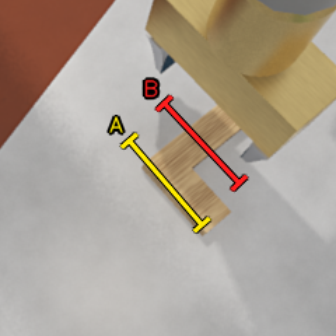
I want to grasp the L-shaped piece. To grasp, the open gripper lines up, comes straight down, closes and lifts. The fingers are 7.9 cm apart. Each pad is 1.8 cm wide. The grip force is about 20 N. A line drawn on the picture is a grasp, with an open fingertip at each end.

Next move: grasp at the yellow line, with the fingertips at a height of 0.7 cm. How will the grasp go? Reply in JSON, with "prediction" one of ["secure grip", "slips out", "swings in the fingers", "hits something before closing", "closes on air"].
{"prediction": "hits something before closing"}
